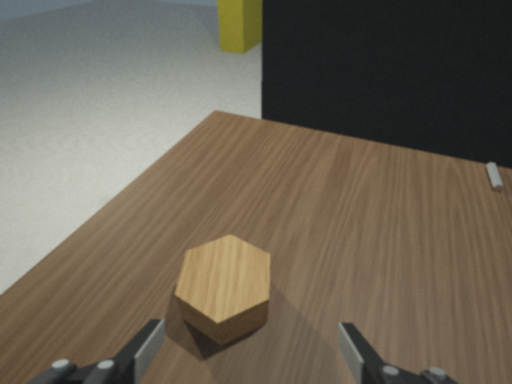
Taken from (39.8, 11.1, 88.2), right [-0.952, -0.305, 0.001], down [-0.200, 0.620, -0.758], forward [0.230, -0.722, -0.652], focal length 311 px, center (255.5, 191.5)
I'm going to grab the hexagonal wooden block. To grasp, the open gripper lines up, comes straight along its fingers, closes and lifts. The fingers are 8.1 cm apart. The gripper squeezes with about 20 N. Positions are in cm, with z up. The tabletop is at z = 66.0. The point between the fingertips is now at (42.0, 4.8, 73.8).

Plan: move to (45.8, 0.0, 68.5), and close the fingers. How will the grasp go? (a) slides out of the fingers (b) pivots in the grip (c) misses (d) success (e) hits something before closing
d
